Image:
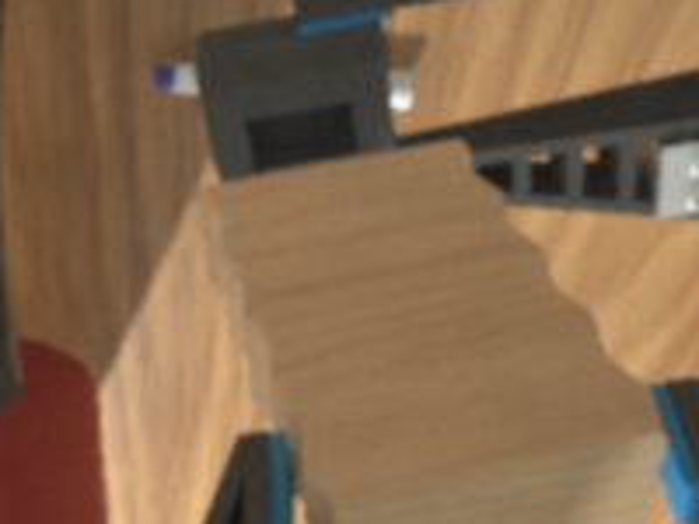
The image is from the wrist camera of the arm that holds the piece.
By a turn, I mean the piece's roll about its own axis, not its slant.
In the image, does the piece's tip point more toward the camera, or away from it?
away
